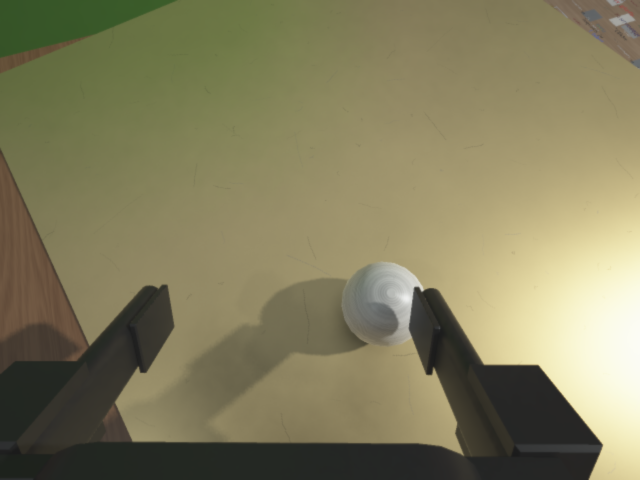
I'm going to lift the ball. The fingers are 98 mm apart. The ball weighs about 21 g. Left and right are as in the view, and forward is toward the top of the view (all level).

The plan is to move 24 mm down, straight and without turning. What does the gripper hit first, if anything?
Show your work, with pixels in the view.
Path of the gripper's tip: [291, 306] to [294, 318]
Height above the table: 49 mm to 24 mm
After 10 mm, a finger hits the ball at [404, 331].
Answer: The ball
